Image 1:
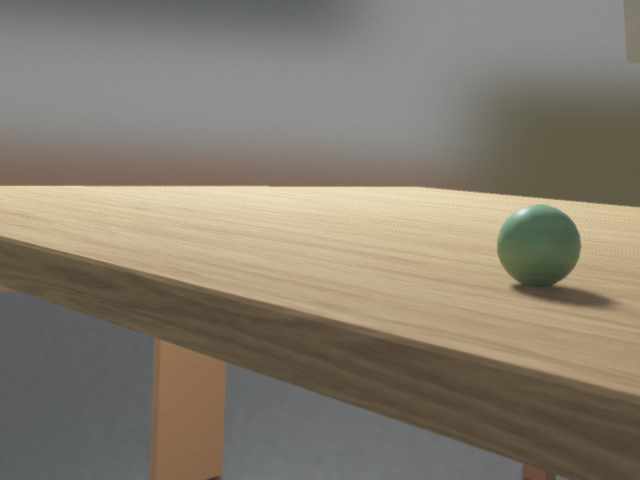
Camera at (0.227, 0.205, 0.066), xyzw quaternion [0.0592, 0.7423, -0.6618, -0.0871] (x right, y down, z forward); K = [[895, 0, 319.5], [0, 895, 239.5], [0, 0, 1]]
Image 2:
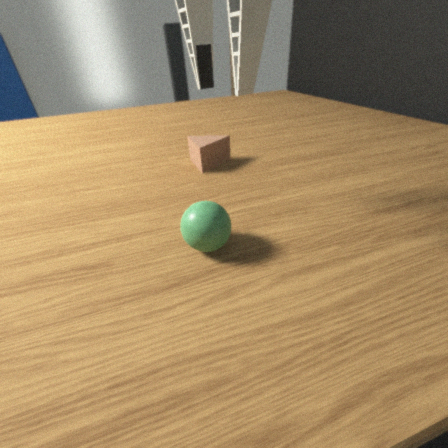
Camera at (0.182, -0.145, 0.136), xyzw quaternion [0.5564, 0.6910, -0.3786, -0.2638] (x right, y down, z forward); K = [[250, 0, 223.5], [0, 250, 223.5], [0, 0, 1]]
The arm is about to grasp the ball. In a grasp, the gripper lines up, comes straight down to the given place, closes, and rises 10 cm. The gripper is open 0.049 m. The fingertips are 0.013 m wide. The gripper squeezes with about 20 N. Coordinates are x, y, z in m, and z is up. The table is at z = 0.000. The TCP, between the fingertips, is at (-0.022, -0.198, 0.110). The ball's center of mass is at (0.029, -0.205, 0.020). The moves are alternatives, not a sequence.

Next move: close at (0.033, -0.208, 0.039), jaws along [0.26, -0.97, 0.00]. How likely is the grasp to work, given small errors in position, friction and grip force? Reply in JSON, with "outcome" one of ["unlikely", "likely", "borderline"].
{"outcome": "unlikely"}

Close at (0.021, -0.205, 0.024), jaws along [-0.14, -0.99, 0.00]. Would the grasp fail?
No.

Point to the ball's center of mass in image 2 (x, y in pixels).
(206, 226)

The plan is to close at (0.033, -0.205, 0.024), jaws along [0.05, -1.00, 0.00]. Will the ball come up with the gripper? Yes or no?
Yes

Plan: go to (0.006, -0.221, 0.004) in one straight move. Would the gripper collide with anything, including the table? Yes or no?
Yes

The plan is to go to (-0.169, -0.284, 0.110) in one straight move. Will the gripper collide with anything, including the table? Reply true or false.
false

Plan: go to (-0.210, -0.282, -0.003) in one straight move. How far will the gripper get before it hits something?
About 0.156 m
